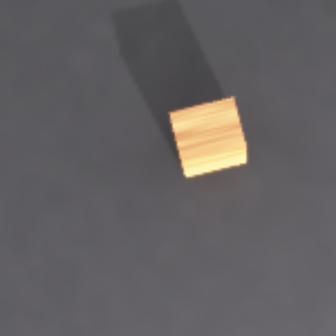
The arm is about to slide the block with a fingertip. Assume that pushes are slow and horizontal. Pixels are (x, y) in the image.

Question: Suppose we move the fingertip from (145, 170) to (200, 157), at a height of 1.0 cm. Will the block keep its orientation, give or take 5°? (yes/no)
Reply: no
